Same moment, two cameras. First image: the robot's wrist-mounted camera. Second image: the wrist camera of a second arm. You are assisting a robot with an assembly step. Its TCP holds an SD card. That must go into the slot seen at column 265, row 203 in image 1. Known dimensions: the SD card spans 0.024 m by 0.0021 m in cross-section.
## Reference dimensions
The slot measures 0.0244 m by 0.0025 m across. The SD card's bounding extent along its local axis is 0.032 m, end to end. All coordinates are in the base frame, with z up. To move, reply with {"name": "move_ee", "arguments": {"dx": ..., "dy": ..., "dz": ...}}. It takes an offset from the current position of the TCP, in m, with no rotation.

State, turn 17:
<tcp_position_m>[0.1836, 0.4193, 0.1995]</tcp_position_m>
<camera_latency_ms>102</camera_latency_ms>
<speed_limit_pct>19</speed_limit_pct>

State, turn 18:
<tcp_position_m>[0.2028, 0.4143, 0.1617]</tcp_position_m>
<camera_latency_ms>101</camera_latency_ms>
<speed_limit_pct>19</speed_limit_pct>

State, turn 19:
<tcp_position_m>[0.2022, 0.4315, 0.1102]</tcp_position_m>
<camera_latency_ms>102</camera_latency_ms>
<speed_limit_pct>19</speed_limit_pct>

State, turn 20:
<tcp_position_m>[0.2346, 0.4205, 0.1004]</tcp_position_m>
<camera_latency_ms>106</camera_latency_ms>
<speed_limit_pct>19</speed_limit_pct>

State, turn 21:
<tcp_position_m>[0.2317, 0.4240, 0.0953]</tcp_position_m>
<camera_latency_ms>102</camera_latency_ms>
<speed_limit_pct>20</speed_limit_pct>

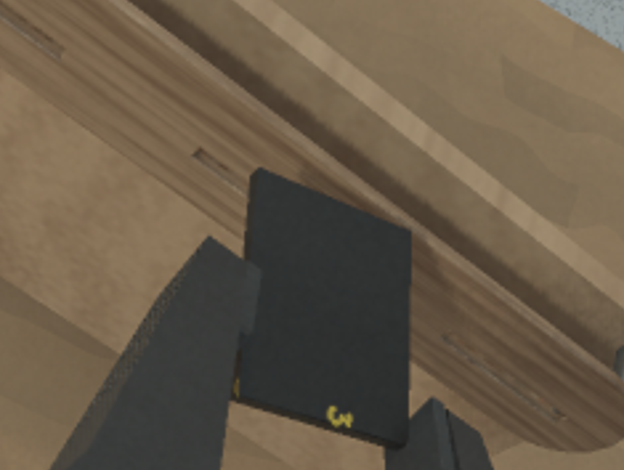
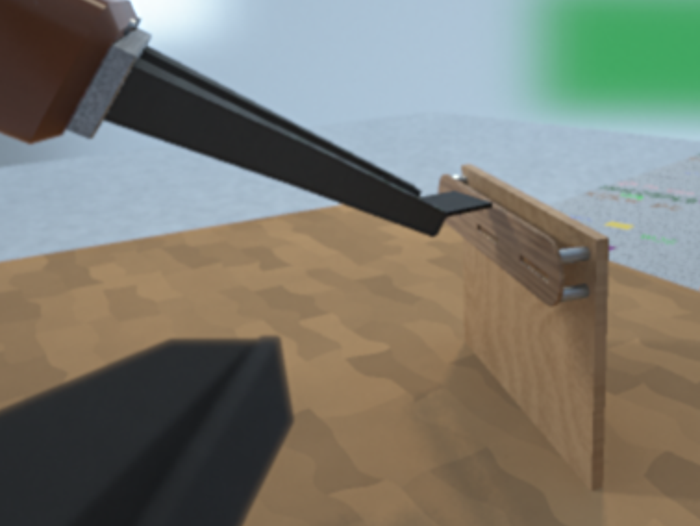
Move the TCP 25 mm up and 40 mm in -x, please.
{"name": "move_ee", "arguments": {"dx": -0.0400, "dy": 0.0000, "dz": 0.0250}}

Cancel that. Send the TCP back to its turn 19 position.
{"name": "move_ee", "arguments": {"dx": -0.0295, "dy": 0.0075, "dz": 0.0149}}
